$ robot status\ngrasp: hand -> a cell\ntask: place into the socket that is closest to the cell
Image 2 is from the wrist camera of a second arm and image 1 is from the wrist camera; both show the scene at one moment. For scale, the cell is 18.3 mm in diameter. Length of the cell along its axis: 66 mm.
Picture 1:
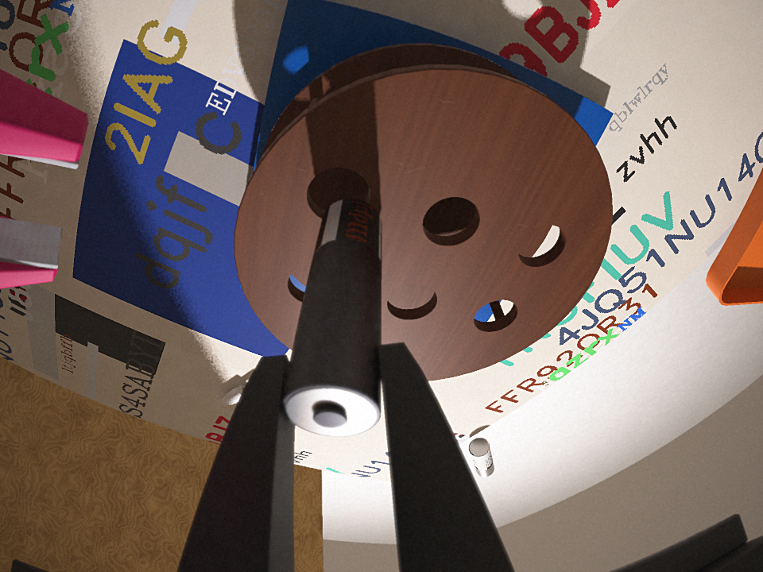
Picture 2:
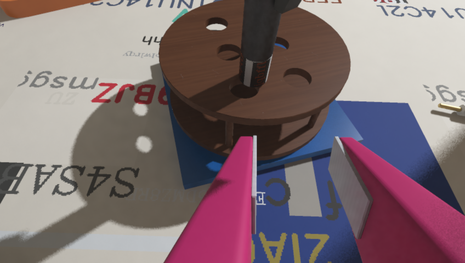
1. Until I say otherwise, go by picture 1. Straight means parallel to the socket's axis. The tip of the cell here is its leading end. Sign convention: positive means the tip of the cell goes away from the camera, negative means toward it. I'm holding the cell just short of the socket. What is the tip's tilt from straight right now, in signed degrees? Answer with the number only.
2
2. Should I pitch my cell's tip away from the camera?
No.
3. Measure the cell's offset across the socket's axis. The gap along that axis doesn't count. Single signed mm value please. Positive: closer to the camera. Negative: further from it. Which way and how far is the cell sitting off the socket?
-8.8
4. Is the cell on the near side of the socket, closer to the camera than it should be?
No
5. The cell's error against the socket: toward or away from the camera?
Away
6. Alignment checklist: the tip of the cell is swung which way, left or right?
right
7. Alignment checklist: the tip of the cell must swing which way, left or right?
left
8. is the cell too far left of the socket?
no
